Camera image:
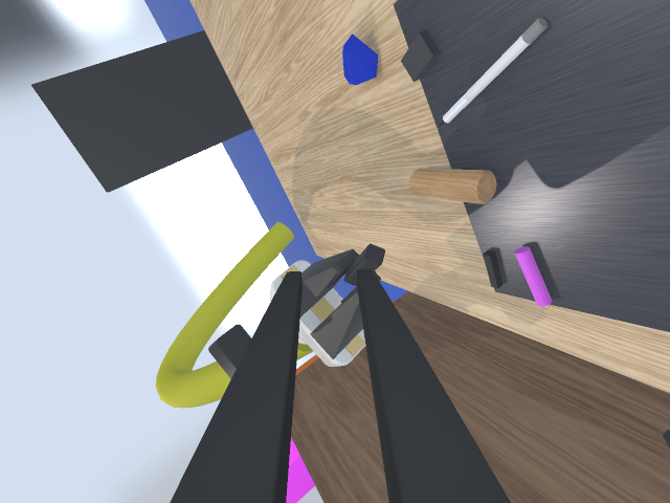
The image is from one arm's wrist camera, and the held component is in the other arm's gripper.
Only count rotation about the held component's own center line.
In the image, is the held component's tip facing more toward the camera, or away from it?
toward

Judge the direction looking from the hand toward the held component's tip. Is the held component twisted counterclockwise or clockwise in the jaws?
clockwise

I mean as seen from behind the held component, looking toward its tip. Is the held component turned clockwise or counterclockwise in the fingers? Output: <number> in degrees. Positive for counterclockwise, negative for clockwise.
-28

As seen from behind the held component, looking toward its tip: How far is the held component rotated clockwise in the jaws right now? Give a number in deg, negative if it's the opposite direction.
28
